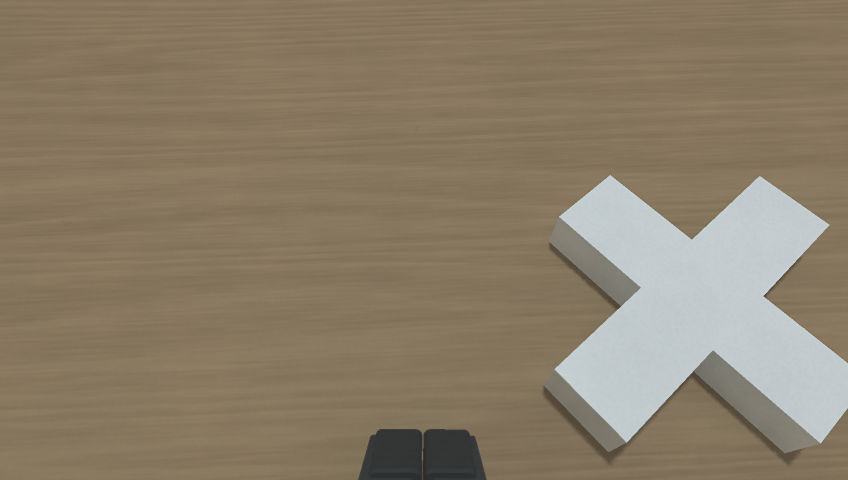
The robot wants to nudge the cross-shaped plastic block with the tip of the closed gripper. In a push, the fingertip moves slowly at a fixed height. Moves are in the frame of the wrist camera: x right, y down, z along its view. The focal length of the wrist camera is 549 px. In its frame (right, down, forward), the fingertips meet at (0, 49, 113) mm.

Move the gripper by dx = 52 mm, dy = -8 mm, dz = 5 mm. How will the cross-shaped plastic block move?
It slides, and turns counterclockwise by about 20° (seen from above).

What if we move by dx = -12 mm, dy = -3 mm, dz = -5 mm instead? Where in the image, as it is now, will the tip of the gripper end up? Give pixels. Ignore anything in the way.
(359, 473)
